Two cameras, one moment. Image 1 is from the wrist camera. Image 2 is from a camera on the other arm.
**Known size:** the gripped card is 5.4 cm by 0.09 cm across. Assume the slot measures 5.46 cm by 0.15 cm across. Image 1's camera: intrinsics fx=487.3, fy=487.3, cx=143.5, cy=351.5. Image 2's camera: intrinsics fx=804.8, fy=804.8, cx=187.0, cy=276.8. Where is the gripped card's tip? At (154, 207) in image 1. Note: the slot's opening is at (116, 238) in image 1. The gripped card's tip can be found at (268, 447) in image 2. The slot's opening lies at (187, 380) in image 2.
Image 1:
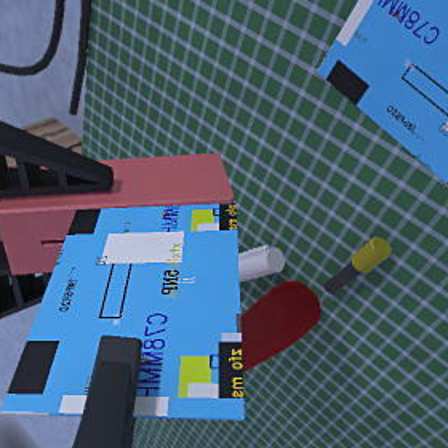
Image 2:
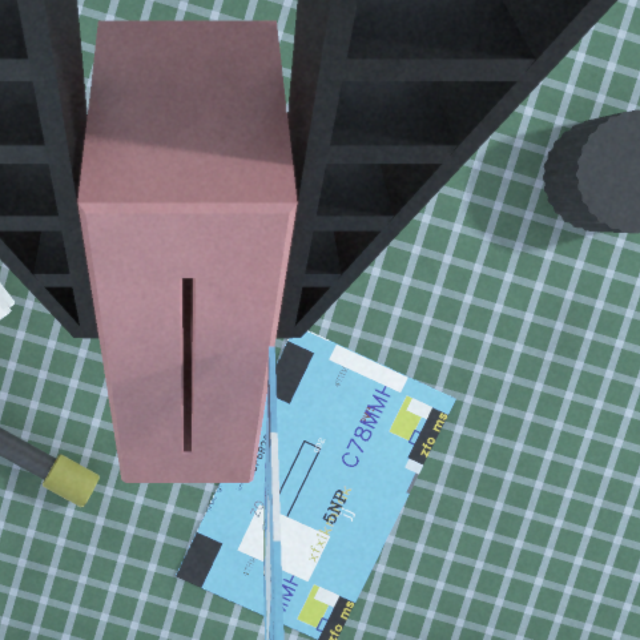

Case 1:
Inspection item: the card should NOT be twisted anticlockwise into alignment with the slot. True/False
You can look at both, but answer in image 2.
True
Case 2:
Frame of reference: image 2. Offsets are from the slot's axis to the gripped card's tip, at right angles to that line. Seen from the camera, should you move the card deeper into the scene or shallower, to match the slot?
Shallower
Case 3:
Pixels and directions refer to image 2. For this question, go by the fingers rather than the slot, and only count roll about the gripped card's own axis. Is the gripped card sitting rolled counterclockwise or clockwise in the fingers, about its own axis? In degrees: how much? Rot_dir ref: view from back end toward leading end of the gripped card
counterclockwise, 8°
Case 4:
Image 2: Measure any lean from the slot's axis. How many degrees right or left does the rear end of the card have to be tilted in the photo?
3° right.
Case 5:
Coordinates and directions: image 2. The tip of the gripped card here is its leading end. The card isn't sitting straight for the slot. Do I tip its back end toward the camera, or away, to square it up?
Away
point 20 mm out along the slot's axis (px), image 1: (115, 269)
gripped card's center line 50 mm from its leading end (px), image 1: (137, 306)
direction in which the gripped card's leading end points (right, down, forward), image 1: [0.11, -0.73, 0.68]
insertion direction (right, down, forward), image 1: [-0.03, -0.69, 0.72]
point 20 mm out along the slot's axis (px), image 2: (187, 498)
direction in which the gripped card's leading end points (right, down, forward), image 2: [0.05, -0.70, 0.71]
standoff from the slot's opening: 5.1 mm
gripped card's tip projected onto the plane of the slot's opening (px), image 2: (266, 421)
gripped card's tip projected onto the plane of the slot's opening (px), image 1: (153, 200)
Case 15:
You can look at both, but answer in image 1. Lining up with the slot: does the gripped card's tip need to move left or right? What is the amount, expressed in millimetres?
left, 13.6 mm
